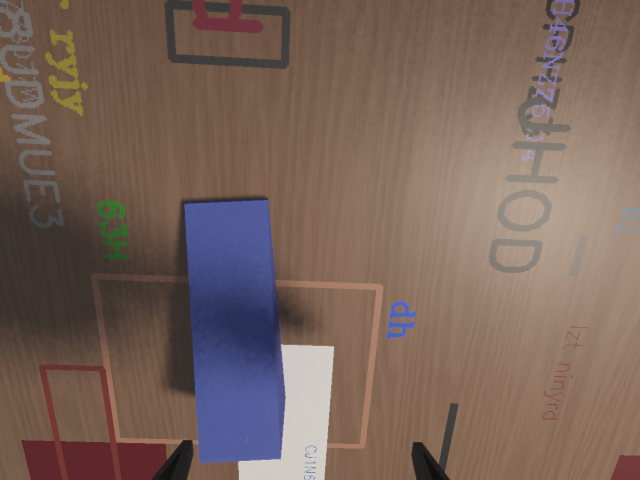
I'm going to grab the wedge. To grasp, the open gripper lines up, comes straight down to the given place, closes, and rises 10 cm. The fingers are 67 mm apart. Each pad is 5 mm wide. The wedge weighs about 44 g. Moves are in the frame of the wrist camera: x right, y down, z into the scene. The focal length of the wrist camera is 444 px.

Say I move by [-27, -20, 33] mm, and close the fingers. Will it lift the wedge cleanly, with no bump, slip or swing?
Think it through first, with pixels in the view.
Open fingertips: [145, 354] and [323, 357]
Their height above the table: 14 mm
Way in: clear.
The fingers overlap it by 10 mm from their tips.
Width at the pads: 29 mm
Once gripped, the pads press on it head-on.
Weight: about 44 g
Center of mass: [239, 351], 1 mm horizontally from the middle of where it's gripped
The pads can hold that.
Answer: Yes.

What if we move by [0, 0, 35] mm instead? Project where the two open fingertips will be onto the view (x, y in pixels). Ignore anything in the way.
[219, 404] and [393, 406]

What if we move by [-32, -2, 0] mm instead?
[86, 440] and [306, 442]

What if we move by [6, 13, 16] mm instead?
[224, 463] and [420, 464]

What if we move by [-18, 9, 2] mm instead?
[135, 472] and [352, 474]

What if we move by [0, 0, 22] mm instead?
[211, 417] and [399, 419]

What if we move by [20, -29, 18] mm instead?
[267, 337] and [459, 340]

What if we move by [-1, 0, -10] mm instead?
[178, 464] and [415, 465]
